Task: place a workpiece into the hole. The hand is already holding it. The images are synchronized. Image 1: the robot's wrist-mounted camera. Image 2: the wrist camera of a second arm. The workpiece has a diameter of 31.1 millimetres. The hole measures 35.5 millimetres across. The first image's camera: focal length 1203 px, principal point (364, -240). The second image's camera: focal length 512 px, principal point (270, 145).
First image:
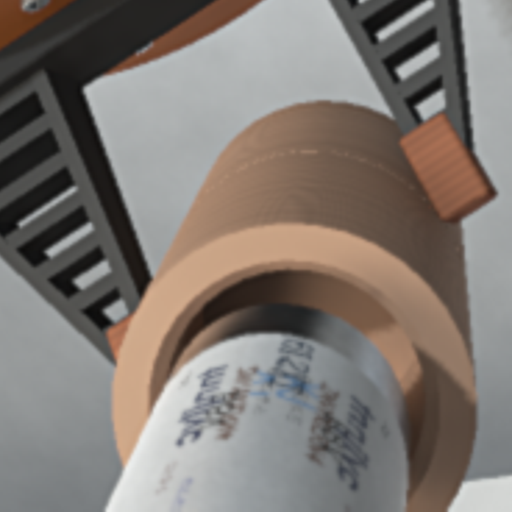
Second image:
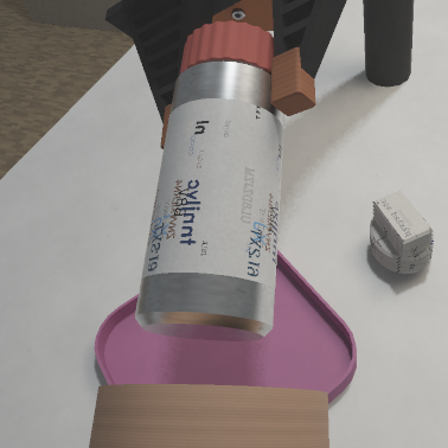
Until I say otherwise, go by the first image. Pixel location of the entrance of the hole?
(293, 407)
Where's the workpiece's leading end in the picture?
(287, 419)
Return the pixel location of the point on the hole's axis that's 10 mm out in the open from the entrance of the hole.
(284, 449)
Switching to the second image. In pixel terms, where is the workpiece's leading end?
(203, 333)
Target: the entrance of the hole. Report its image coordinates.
(215, 390)
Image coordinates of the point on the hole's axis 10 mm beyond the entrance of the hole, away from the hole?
(218, 342)
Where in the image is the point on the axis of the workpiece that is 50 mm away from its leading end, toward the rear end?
(225, 137)
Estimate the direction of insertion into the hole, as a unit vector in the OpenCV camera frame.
[-0.02, 0.88, -0.47]
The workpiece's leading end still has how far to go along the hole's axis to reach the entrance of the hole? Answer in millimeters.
12 mm
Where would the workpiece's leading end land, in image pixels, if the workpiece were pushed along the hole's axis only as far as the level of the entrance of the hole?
(198, 389)
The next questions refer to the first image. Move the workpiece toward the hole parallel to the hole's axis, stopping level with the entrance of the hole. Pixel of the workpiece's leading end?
(297, 372)
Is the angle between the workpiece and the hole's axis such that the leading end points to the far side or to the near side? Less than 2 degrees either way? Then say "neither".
neither
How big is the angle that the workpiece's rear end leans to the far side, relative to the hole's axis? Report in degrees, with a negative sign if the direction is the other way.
1
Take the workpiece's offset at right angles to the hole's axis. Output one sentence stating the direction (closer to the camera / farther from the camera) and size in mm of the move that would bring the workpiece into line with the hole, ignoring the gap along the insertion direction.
Move it 5 mm farther from the camera.
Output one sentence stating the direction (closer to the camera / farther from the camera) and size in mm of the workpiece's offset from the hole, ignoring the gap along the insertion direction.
The workpiece is 5 mm closer to the camera.
